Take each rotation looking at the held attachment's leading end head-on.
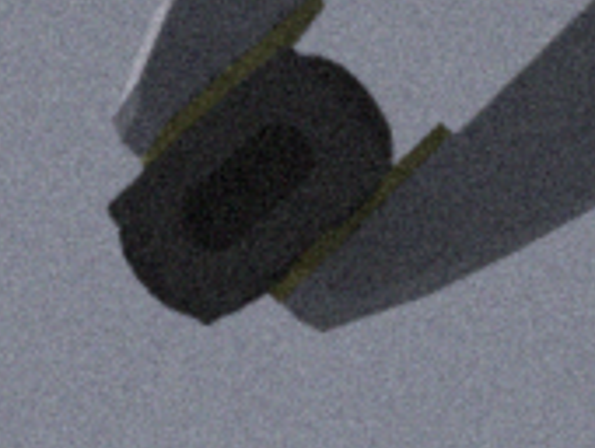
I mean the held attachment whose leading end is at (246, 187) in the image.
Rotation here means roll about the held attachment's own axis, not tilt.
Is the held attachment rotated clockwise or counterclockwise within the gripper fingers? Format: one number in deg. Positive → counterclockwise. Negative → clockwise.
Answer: -4
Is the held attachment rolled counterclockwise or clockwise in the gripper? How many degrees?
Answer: Clockwise, 4°
